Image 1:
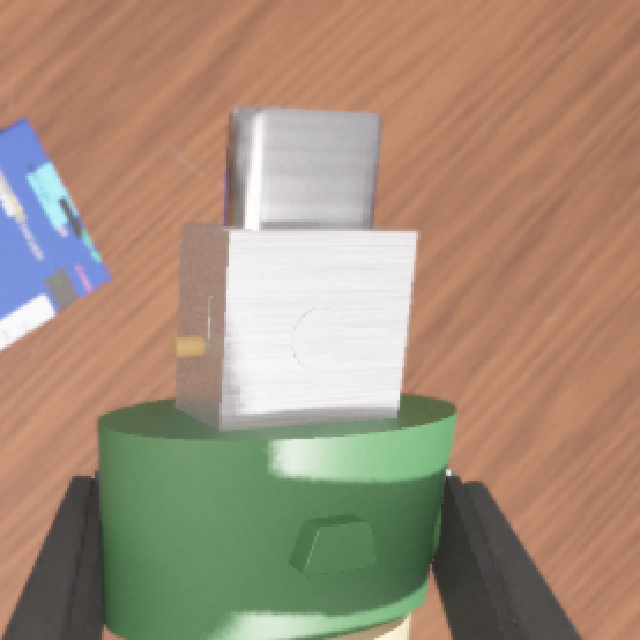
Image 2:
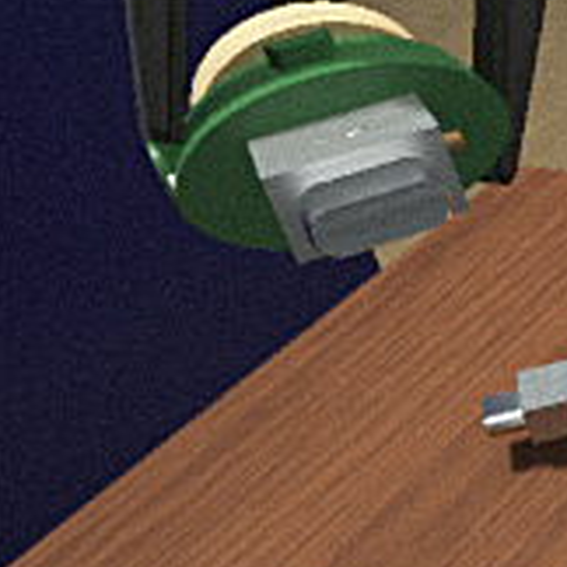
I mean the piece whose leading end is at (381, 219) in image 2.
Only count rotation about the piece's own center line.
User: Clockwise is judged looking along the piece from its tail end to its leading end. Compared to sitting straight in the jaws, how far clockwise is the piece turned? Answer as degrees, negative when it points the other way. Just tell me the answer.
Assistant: 25.8
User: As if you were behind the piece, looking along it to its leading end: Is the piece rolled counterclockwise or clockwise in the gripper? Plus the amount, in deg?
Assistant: Clockwise, 25.8 degrees
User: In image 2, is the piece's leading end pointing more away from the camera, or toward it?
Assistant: Toward
